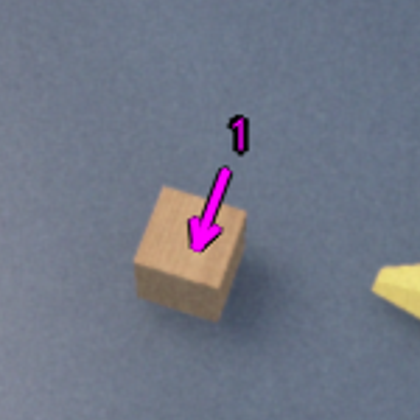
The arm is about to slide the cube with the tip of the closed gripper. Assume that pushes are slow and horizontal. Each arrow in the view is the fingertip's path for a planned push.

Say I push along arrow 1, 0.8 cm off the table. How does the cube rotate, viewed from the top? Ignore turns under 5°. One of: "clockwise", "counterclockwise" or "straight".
straight
